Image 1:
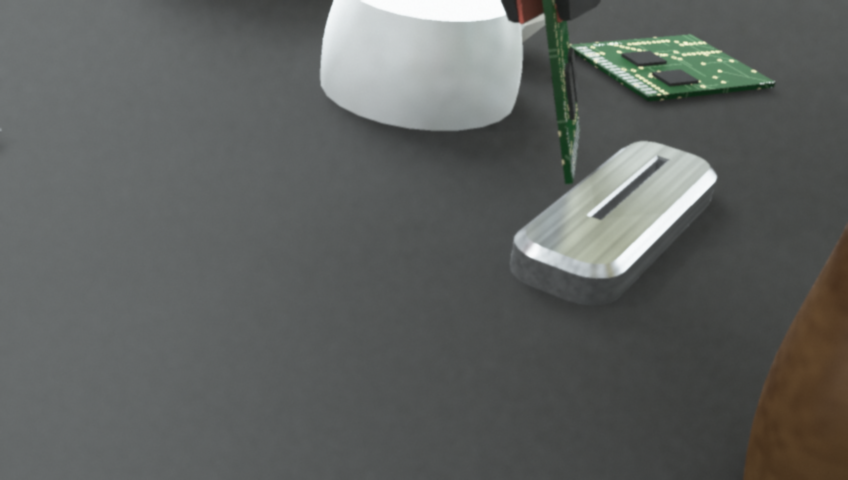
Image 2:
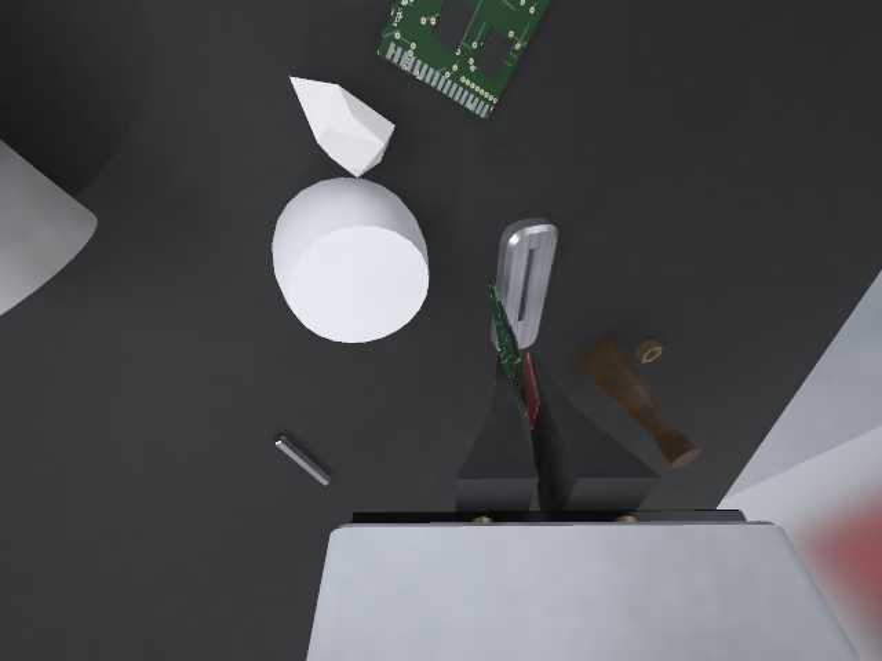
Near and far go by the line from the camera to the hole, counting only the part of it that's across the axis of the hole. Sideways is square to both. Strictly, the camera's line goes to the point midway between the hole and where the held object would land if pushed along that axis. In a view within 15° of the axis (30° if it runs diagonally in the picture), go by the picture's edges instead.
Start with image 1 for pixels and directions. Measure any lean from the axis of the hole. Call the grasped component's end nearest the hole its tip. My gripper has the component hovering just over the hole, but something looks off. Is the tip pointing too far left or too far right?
Too far right.

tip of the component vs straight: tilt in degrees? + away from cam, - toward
-6°

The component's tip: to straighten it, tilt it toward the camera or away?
Away, by 6°.

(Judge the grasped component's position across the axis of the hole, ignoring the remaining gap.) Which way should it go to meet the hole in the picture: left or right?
Right

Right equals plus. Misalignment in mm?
-13 mm

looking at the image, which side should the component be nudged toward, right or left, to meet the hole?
right
